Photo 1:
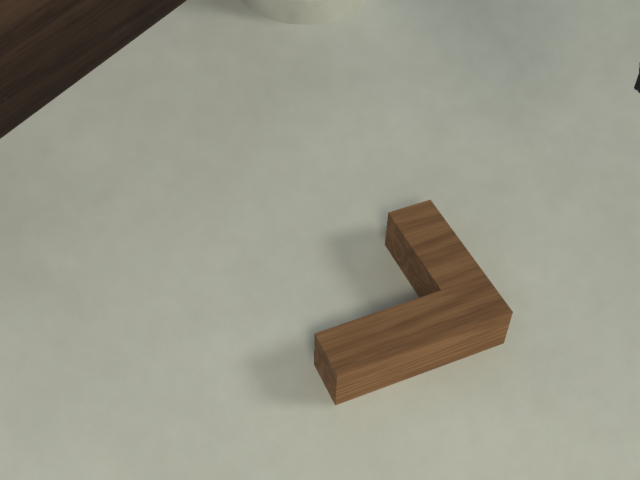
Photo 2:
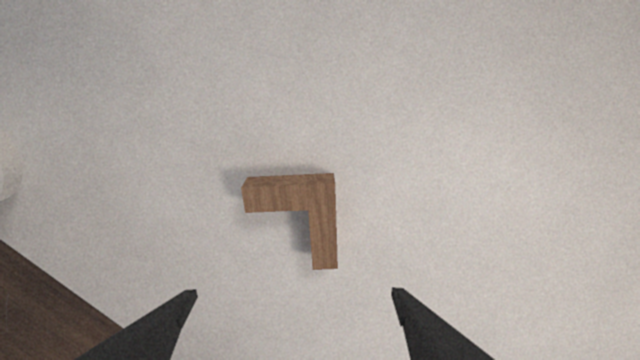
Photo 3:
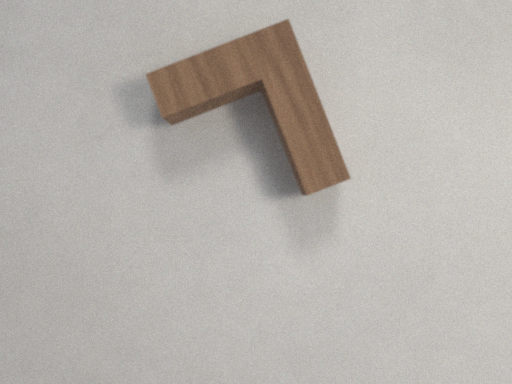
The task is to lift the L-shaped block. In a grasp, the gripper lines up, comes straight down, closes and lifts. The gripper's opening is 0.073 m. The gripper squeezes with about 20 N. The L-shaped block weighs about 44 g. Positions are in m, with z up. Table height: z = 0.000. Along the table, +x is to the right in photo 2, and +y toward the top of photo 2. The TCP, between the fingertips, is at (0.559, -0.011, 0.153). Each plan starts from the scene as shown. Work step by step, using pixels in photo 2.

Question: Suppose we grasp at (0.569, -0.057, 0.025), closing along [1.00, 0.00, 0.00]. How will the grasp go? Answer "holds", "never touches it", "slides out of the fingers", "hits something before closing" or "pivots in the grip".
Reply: Open fingertips: (275, 222) and (363, 222)
Their height above the table: 0.025 m
Way in: clear.
Between the pads: nothing. They close 0.002 m short of it.
Answer: never touches it

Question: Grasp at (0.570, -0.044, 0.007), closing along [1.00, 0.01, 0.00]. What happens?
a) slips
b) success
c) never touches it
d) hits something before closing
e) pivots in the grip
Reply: Open fingertips: (278, 198) and (362, 197)
Their height above the table: 0.007 m
Way in: a finger hits the L-shaped block at (276, 208).
Answer: d

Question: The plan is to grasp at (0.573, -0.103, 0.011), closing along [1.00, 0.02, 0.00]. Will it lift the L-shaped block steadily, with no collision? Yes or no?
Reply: Open fingertips: (285, 257) and (363, 256)
Their height above the table: 0.011 m
Way in: clear.
The fingers overlap it by 0.012 m from their tips.
Width at the pads: 0.022 m
Once gripped, the pads press on it head-on.
Weight: about 44 g
Center of mass: (305, 211), 0.051 m horizontally from the middle of where it's gripped
The pads can hold that.
Answer: Yes

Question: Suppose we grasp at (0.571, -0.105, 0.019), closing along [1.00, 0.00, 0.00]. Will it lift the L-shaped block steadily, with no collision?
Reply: Open fingertips: (282, 264) and (362, 263)
Their height above the table: 0.019 m
Way in: clear.
The fingers overlap it by 0.004 m from their tips.
Width at the pads: 0.022 m
Once gripped, the pads press on it head-on.
Weight: about 44 g
Center of mass: (305, 211), 0.053 m horizontally from the middle of where it's gripped
The pads can hold that.
Answer: Yes

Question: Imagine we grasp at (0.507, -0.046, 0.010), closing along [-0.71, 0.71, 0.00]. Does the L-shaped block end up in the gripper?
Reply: Open fingertips: (214, 174) and (279, 227)
Their height above the table: 0.010 m
Way in: clear.
The fingers overlap it by 0.013 m from their tips.
They only catch its edge, so the first finger pushes it aside.
Answer: No

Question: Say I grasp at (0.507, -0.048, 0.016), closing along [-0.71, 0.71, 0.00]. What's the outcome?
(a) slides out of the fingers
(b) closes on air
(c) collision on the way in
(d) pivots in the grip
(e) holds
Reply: Open fingertips: (212, 180) and (279, 233)
Their height above the table: 0.016 m
Way in: clear.
The fingers overlap it by 0.007 m from their tips.
They meet a corner or a slope.
That's too steep for friction to hold.
Answer: a

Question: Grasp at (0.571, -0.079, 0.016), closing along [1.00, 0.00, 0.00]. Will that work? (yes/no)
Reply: Open fingertips: (280, 238) and (362, 238)
Their height above the table: 0.016 m
Way in: clear.
The fingers overlap it by 0.007 m from their tips.
Width at the pads: 0.022 m
Once gripped, the pads press on it head-on.
Weight: about 44 g
Center of mass: (305, 211), 0.029 m horizontally from the middle of where it's gripped
The pads can hold that.
Answer: yes

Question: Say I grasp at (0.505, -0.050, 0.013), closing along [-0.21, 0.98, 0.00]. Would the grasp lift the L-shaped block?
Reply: Open fingertips: (232, 169) and (258, 242)
Their height above the table: 0.013 m
Way in: clear.
The fingers overlap it by 0.010 m from their tips.
They only catch its edge, so the first finger pushes it aside.
Answer: No
